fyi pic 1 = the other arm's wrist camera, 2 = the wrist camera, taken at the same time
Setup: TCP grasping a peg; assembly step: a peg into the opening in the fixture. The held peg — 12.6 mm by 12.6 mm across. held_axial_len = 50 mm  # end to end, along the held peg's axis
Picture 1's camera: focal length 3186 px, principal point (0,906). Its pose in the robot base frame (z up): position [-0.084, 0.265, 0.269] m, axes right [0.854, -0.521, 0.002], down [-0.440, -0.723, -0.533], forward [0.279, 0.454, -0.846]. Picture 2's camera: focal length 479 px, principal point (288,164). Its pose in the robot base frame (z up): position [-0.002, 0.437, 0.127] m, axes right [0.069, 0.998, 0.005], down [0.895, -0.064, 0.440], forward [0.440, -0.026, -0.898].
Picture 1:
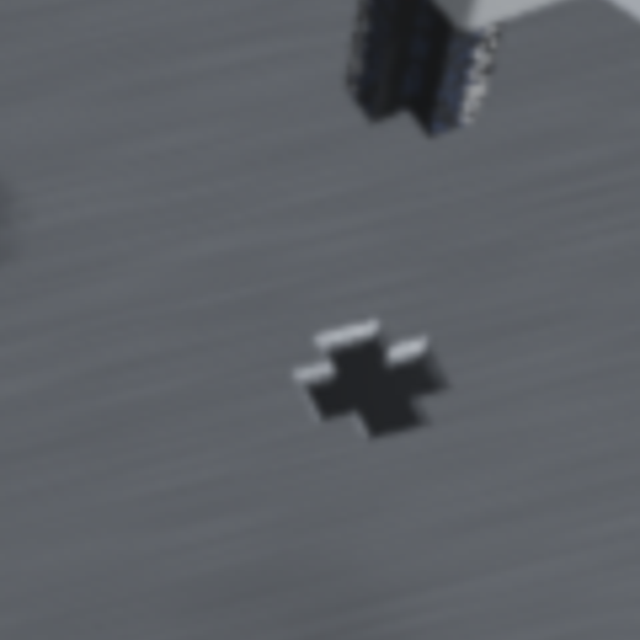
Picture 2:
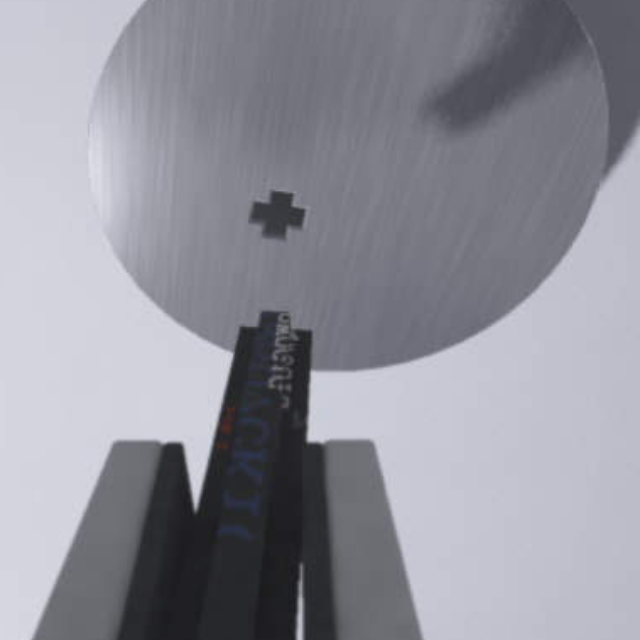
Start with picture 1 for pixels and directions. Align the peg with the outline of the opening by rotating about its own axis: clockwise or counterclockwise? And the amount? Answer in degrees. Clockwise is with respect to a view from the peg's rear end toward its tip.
Clockwise, 10 degrees
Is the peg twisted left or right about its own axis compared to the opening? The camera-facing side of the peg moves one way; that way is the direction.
Right
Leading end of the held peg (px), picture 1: (417,81)
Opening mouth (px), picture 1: (372,380)
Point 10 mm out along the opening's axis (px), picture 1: (382,312)
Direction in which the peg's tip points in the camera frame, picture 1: [-0.03, 0.46, 0.89]
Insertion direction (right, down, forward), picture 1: [0.00, 0.53, 0.85]
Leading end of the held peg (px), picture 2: (276,339)
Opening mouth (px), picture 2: (278,215)
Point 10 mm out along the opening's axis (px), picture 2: (278,238)
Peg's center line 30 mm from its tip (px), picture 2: (249,529)
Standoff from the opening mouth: 40 mm
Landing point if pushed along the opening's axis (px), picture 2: (279,215)
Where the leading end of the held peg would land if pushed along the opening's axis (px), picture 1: (372,379)
